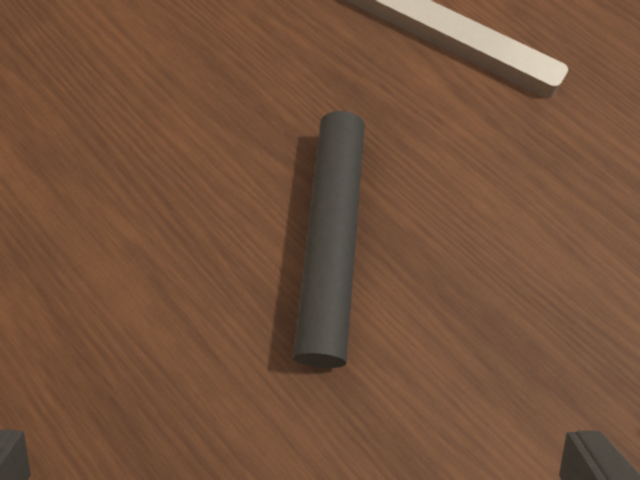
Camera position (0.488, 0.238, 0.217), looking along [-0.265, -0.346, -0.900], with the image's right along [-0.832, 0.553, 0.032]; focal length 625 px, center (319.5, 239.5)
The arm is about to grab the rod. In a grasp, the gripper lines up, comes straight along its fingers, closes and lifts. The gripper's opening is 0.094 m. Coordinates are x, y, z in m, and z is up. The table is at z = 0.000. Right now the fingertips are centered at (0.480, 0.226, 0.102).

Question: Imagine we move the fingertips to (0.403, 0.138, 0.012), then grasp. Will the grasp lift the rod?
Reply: Yes.

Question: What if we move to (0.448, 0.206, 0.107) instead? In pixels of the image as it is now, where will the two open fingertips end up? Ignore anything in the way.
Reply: (133, 260) and (619, 265)

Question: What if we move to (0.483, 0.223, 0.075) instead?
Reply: (57, 462) and (495, 462)

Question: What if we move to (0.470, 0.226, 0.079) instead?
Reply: (113, 440) and (553, 440)
